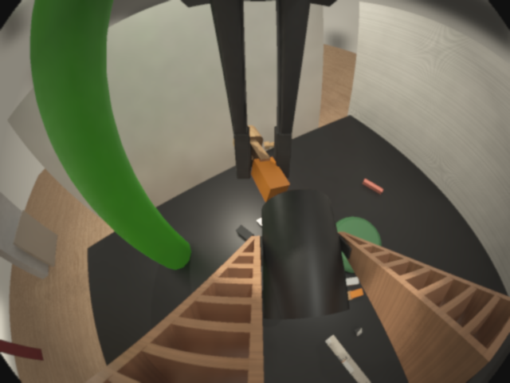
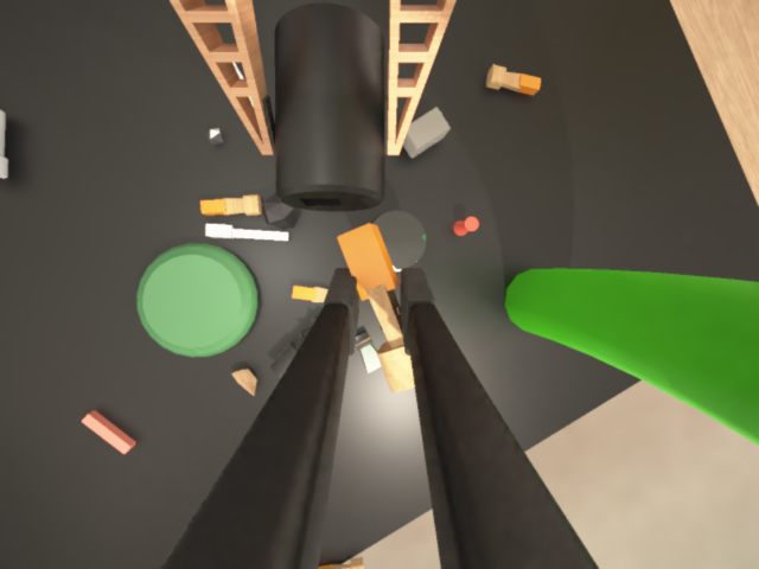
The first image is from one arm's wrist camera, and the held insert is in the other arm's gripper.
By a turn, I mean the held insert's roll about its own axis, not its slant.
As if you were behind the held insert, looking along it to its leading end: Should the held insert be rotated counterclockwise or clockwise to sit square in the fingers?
Clockwise

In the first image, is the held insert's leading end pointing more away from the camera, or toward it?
Toward

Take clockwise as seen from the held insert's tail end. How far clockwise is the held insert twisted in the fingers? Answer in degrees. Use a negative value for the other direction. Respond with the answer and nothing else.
-10.9
